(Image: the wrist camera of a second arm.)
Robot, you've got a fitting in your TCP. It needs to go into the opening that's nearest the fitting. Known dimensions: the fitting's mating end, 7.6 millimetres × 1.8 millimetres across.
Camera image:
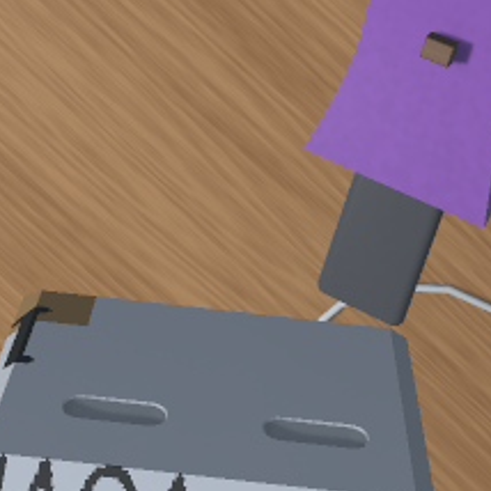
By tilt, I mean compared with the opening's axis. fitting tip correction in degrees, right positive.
11
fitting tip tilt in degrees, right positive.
-11
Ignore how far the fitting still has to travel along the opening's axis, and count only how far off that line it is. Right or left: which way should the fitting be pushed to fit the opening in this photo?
It should be pushed to the left.
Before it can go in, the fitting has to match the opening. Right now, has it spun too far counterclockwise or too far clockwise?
clockwise
